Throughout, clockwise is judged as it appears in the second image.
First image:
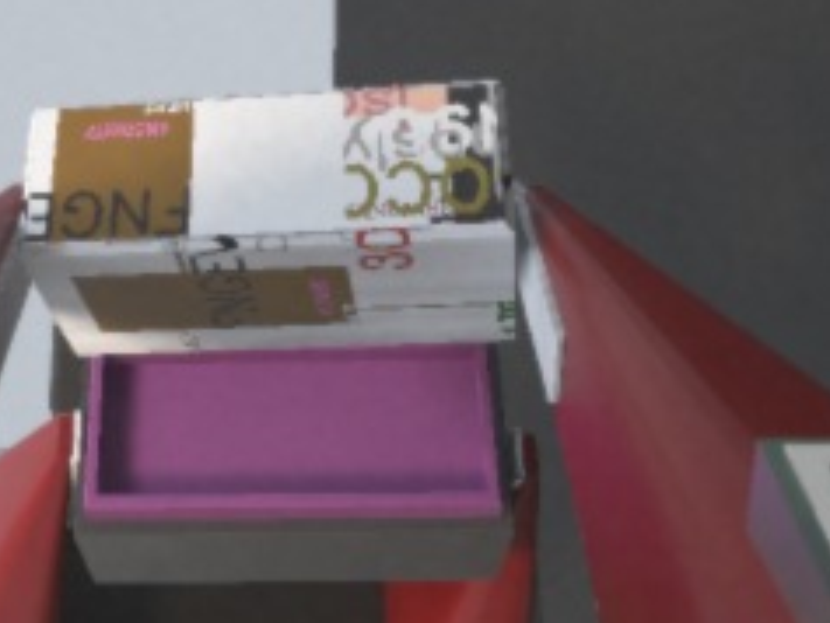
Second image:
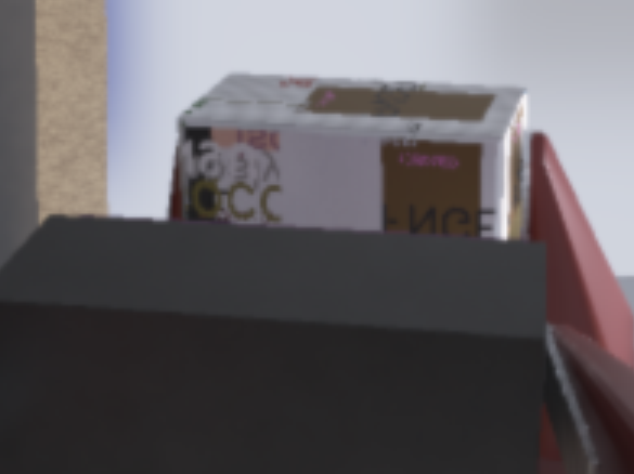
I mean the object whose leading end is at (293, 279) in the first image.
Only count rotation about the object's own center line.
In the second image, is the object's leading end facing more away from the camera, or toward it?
Toward
